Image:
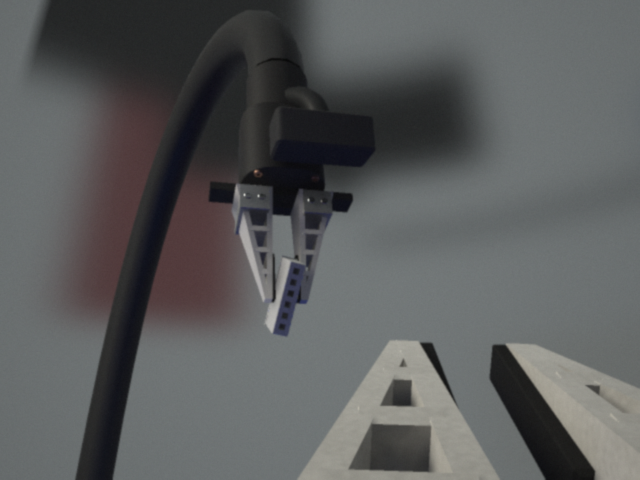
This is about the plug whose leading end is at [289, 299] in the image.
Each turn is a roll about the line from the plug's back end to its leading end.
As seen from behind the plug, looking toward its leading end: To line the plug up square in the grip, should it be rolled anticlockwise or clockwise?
Clockwise
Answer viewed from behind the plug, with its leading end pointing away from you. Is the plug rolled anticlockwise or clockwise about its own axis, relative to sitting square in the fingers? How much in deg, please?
10.4° anticlockwise
